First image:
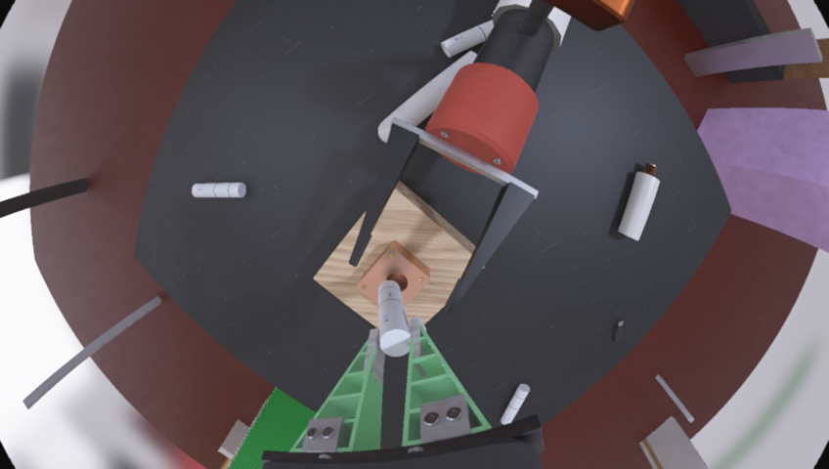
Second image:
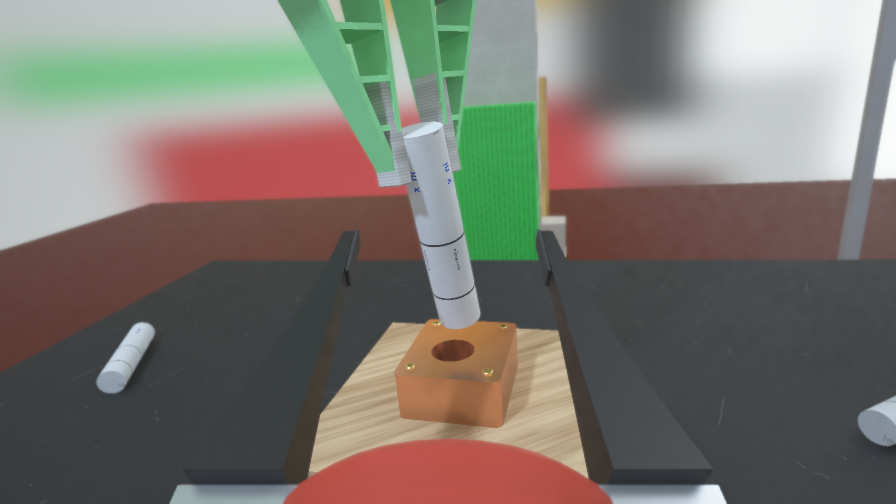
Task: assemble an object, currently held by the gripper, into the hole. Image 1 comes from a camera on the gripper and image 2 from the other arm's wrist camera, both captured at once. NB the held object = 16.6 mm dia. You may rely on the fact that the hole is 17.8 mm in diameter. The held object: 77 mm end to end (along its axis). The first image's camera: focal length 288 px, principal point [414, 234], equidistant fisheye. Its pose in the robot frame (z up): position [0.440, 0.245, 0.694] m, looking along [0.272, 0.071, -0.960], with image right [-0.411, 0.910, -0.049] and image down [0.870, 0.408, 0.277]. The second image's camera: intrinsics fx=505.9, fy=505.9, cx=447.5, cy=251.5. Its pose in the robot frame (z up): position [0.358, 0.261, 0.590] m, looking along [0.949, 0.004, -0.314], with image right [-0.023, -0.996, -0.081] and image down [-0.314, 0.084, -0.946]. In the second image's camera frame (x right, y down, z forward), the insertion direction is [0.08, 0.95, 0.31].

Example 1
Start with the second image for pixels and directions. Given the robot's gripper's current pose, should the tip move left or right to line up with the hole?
left
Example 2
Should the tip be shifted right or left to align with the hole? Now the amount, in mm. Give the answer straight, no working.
left, 4.0 mm
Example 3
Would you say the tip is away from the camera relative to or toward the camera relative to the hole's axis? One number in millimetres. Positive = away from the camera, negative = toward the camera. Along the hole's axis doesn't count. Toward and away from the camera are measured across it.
1.8
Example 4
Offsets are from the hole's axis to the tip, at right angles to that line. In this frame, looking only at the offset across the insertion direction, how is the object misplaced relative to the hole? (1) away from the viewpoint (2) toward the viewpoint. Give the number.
1
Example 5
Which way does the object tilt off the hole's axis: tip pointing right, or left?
right
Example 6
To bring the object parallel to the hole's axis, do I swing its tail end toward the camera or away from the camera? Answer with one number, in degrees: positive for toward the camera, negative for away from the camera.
-10
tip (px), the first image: [389, 290]
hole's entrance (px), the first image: [396, 282]
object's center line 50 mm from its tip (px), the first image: [393, 319]
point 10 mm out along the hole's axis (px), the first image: [395, 288]
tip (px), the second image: [459, 316]
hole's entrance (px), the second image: [452, 350]
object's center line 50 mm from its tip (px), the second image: [434, 204]
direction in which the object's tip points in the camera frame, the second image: [0.19, 0.86, 0.47]
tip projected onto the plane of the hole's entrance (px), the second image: [462, 347]
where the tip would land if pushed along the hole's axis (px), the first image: [391, 282]
